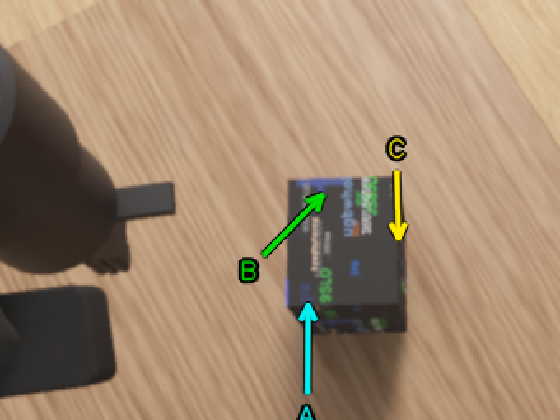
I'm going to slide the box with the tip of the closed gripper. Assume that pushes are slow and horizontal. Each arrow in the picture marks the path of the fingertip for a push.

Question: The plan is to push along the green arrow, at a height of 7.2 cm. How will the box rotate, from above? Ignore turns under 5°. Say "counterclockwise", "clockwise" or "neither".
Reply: clockwise
